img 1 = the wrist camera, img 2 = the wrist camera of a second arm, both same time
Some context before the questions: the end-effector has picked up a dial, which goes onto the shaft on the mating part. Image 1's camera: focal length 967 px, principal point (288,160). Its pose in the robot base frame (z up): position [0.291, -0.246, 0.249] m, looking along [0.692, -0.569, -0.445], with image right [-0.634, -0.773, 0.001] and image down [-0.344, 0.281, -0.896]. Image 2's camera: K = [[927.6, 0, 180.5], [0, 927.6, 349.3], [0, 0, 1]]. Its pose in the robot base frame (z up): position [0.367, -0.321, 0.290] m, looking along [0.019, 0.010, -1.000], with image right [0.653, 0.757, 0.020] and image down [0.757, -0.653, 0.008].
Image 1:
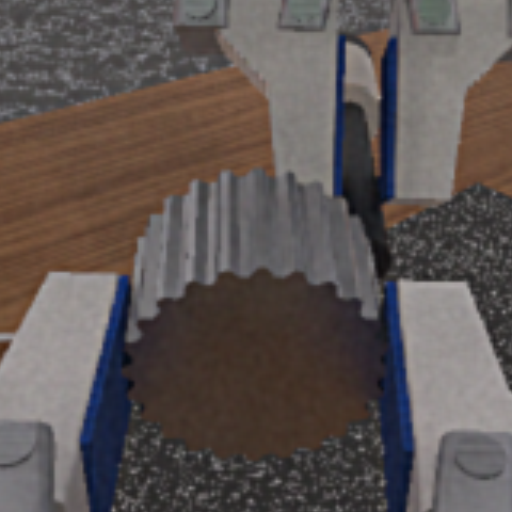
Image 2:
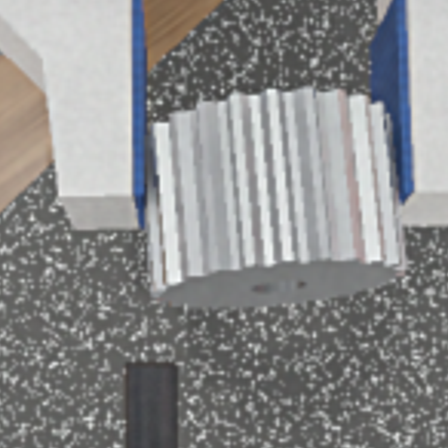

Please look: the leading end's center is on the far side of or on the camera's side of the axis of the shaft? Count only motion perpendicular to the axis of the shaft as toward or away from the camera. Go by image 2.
camera's side
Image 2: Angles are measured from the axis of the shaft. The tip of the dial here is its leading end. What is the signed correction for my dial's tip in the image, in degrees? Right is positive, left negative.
-5°
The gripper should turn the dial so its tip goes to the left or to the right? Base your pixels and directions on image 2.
So the tip goes to the left.
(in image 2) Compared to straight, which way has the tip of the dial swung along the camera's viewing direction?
Toward the camera
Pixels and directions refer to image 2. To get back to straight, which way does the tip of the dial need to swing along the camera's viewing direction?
Away from the camera
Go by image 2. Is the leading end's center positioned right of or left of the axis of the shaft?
right
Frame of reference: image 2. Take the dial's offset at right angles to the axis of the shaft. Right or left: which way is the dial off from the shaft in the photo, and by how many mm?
Right, 14.8 mm
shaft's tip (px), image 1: (367,260)
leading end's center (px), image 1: (253,265)
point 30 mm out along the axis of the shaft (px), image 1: (383,391)
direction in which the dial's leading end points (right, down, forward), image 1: [-0.05, -0.55, 0.83]
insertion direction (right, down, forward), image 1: [0.02, -0.35, 0.93]
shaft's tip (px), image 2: (151,363)
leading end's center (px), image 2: (277,286)
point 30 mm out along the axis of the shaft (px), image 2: (149,107)
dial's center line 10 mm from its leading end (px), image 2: (269,202)
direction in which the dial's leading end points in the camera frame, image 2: [0.08, 0.99, -0.11]
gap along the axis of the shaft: 9.3 mm
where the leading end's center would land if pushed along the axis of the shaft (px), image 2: (277,367)
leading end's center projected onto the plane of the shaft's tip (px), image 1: (257,233)
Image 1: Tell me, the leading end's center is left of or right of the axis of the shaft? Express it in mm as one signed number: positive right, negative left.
-14.5
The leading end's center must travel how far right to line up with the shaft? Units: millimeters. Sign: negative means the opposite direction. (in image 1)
14.5
